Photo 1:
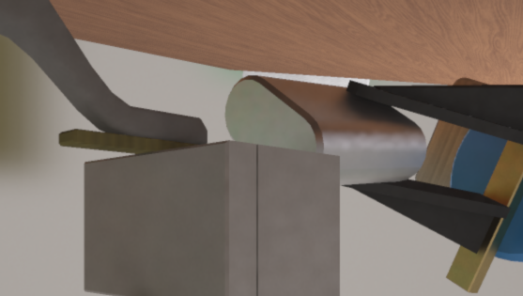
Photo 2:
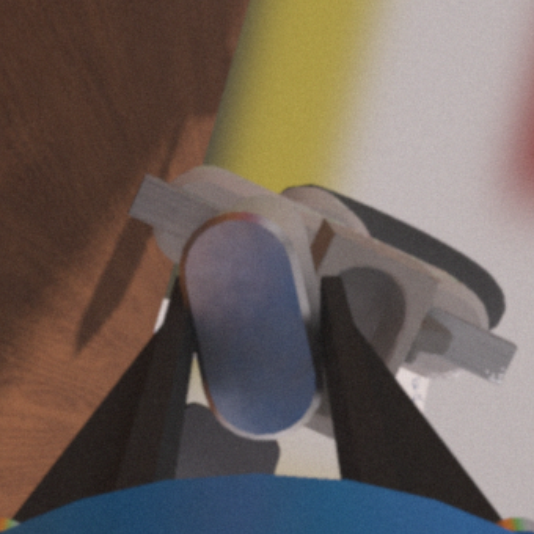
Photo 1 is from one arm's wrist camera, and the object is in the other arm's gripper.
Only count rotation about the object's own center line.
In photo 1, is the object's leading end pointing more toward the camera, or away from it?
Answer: toward
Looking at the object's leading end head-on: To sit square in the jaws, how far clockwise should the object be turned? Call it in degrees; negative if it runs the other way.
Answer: -13
